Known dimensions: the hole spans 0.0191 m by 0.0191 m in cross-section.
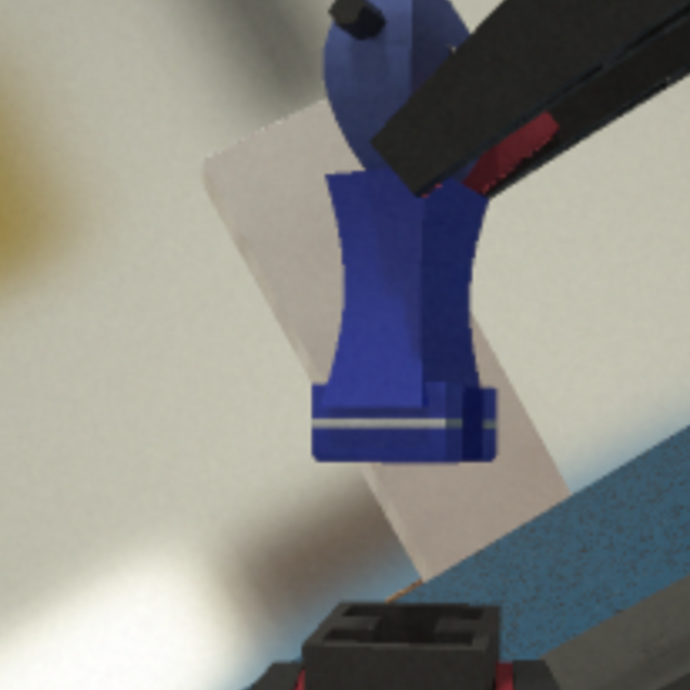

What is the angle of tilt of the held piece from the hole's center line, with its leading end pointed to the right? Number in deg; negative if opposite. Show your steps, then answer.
Leading end at (407,461)
50 mm back along its center line: (413,88)
If it were straight, that would be at (405,79)
The difference has a component of 8.0 px to the right
At about 7.63 px/mm, that's 8.0 / 7.63 = 1.0 mm
Its tail end leans asin(1.0 / 50) = 1° that way, so its leading end points to the left
Final answer: -1
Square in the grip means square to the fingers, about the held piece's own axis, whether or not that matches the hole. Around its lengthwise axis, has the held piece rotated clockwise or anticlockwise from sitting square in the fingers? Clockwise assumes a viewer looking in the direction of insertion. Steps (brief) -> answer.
Across its leading end, its midline runs from (348,460) to (469,462)
Square in the fingers, that would run from (342,460) to (473,462)
So it's rolled about 15° clockwise
Final answer: Clockwise
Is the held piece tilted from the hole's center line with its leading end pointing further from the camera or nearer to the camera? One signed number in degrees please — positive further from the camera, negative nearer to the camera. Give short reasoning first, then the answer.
Leading end at (407,461)
50 mm back along its center line: (413,88)
If it were straight, that would be at (405,79)
The difference has a component of 7.7 px further from the camera
At about 1.64 px/mm, that's 7.7 / 1.64 = 4.7 mm
Its tail end leans asin(4.7 / 50) = 5° that way, so its leading end points nearer to the camera
Final answer: -5
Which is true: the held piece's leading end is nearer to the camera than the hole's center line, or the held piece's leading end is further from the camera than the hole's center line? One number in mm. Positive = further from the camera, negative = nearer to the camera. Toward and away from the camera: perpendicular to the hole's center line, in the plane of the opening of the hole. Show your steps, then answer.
Leading end at (407,461), hole at (407,623)
Gap along the axis ≈ 21.8 mm
Pushed straight in, it lands at (409,624)
Its miss has a component of 0.4 px nearer to the camera
Scale that way ≈ 1.96 px/mm
Offset = 0.4 / 1.96 = 0.2 mm
Final answer: -0.2
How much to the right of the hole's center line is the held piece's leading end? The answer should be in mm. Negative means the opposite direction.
0.3
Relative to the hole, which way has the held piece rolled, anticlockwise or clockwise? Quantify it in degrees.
15 degrees clockwise
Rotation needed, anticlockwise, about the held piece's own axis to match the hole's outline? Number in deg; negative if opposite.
15
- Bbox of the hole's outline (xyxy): [324, 604, 483, 645]
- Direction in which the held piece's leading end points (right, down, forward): [-0.01, 1.00, 0.08]
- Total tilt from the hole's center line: 6 degrees
